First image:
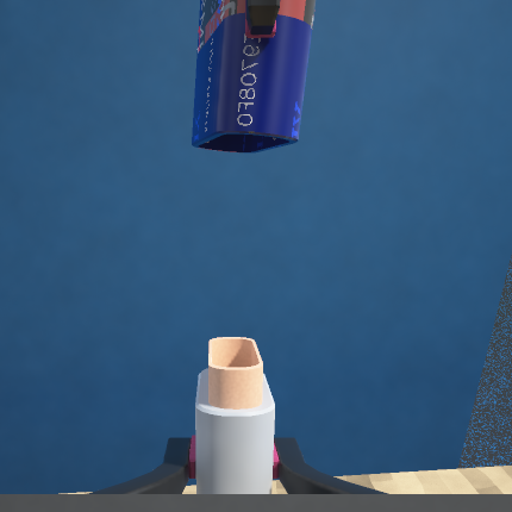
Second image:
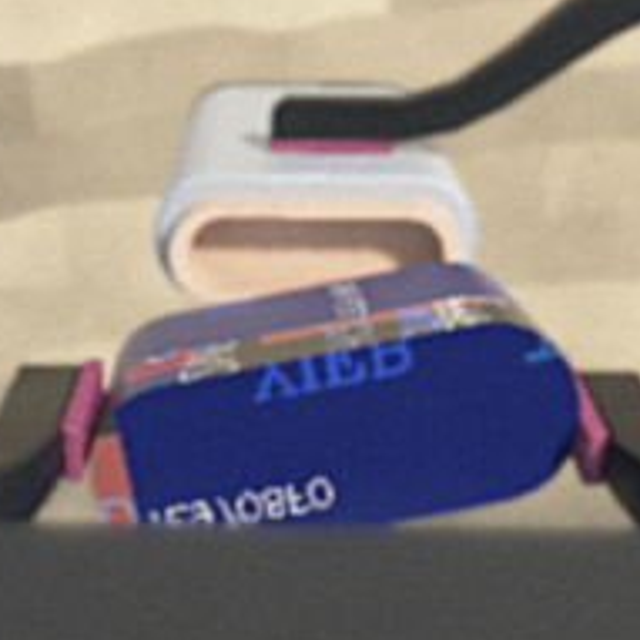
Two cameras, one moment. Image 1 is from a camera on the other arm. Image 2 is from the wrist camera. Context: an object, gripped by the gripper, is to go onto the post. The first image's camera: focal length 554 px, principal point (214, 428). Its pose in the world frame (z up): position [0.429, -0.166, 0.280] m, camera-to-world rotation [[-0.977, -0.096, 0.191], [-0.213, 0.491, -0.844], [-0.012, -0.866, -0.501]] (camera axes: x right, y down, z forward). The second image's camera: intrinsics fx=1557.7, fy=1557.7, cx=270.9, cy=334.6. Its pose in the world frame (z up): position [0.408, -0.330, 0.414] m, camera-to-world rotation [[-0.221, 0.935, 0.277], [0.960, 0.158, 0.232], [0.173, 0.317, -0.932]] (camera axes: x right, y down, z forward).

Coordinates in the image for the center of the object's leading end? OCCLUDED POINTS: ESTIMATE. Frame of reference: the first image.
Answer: (239, 144)
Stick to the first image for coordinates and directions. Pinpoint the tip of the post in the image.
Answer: (233, 351)
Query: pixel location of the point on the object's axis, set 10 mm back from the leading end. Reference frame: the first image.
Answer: (244, 87)
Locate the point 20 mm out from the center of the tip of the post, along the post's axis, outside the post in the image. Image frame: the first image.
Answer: (234, 259)
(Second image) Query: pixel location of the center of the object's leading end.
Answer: (314, 362)
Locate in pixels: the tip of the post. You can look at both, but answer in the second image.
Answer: (316, 256)
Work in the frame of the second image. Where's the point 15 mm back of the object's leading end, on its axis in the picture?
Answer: (325, 404)
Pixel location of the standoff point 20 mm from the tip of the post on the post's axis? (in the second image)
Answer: (320, 303)
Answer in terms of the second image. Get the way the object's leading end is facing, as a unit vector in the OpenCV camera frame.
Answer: [-0.04, -0.23, 0.97]
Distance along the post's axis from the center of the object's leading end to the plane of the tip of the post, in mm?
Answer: 42.3 mm
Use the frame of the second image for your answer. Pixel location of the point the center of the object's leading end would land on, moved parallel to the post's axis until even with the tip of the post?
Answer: (308, 251)
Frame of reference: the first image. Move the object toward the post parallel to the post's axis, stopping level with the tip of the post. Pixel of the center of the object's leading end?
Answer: (236, 350)
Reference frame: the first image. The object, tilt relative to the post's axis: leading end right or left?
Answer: left
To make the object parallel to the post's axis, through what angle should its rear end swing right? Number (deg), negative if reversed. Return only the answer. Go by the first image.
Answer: -4.9
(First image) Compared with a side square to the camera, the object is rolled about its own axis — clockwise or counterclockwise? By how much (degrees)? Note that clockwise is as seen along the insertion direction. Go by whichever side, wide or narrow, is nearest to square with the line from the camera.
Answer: 13.2° counterclockwise
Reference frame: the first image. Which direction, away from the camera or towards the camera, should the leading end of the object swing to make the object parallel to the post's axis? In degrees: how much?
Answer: 2.4° towards
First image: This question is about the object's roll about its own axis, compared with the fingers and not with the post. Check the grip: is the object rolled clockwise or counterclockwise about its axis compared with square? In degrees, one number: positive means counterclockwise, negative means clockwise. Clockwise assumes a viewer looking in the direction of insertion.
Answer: 11.5
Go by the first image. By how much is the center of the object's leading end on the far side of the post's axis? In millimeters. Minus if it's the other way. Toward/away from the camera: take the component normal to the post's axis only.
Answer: 1.0
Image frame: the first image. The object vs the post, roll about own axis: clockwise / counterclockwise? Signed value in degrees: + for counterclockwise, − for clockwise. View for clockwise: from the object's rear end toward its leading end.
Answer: 11.4
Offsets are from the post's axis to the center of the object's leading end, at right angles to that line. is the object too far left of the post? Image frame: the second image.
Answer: yes
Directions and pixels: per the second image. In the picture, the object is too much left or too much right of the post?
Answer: Too much left
